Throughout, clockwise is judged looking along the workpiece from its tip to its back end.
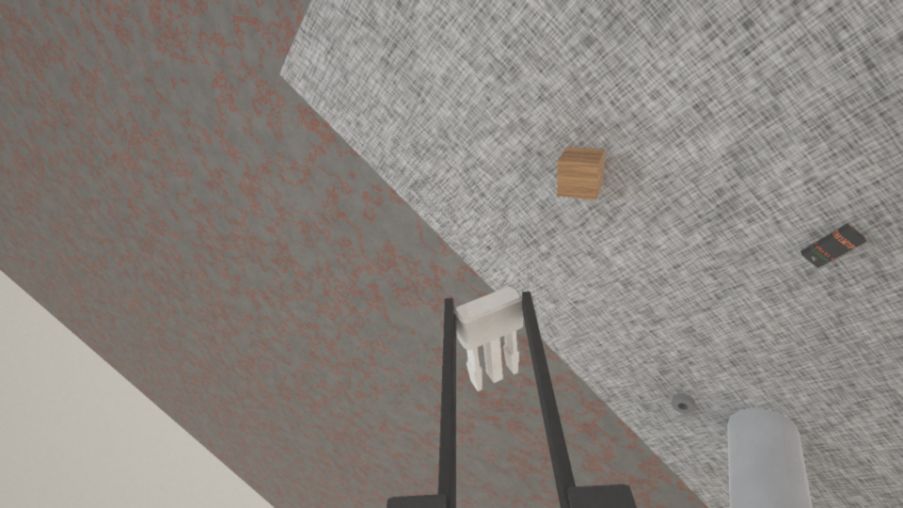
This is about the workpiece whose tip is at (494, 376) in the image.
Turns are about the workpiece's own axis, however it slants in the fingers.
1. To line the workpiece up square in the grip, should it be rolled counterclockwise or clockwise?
counterclockwise

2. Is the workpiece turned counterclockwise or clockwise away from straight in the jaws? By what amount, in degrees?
clockwise, 25°
